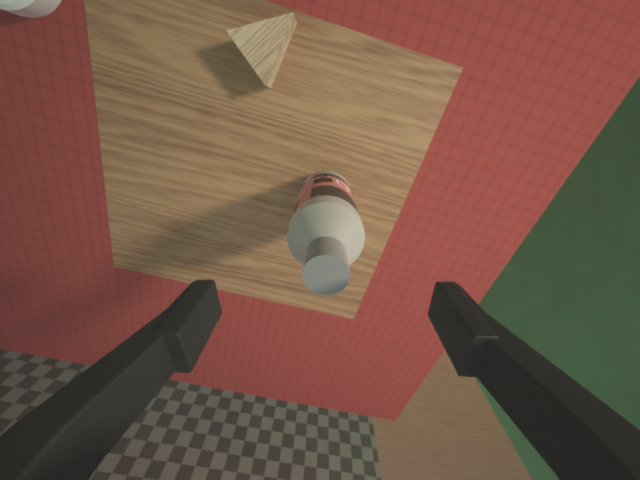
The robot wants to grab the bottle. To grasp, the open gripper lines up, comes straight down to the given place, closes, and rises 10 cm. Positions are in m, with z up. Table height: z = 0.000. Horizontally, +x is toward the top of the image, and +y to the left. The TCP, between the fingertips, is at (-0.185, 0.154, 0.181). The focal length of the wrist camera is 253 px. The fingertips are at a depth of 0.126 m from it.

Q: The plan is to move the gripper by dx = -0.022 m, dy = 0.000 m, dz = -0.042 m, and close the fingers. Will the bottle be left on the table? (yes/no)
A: yes

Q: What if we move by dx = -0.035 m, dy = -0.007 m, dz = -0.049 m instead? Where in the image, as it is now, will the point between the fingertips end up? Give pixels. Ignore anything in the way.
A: (334, 292)

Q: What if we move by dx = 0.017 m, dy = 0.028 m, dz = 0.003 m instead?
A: (264, 271)
